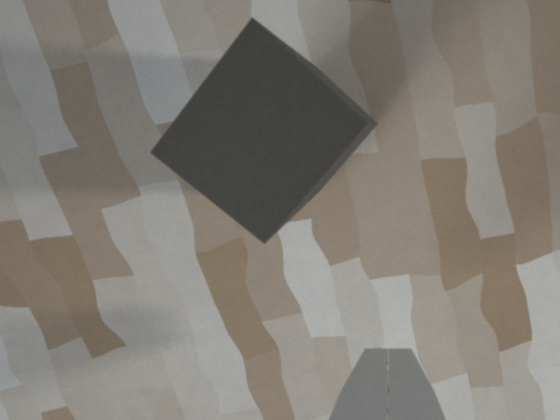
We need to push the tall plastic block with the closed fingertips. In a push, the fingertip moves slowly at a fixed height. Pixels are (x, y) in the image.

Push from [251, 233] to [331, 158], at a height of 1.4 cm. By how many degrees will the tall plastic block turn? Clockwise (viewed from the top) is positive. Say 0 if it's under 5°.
-45
